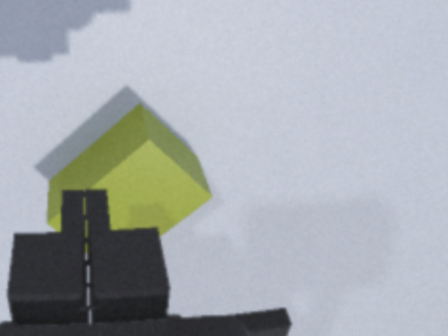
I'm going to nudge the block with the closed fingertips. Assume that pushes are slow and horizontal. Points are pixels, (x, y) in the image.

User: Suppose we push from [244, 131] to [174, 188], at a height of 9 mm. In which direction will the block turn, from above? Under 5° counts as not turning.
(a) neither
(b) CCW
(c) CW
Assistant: c
